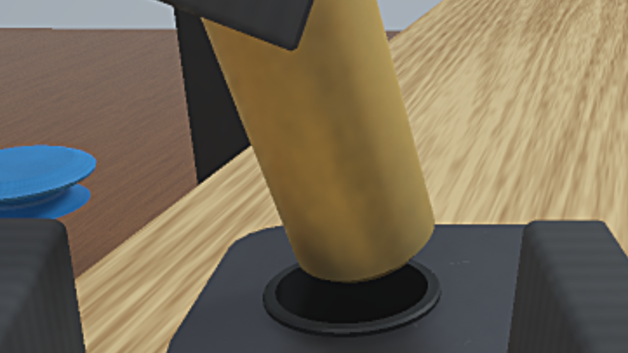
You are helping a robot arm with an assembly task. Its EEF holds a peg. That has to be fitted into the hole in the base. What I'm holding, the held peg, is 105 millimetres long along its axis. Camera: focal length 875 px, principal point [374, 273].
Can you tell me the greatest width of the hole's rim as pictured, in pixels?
153 px
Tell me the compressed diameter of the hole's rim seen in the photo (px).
68 px
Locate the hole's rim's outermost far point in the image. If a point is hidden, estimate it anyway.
[350, 255]
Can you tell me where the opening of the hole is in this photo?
[351, 286]
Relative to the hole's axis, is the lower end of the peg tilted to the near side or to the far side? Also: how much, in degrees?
far side, 11°
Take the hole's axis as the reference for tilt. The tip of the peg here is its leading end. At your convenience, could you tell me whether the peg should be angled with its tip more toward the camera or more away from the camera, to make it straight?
Toward
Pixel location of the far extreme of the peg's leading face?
[363, 214]
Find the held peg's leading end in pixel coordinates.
[367, 245]
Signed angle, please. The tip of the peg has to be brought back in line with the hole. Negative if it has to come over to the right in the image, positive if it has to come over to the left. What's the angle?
13°
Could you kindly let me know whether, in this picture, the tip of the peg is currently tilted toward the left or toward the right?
The tip is tilted toward the right.
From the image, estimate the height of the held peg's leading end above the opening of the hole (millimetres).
6.8 mm
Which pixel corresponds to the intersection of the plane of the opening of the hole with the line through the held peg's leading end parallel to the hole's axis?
[369, 285]
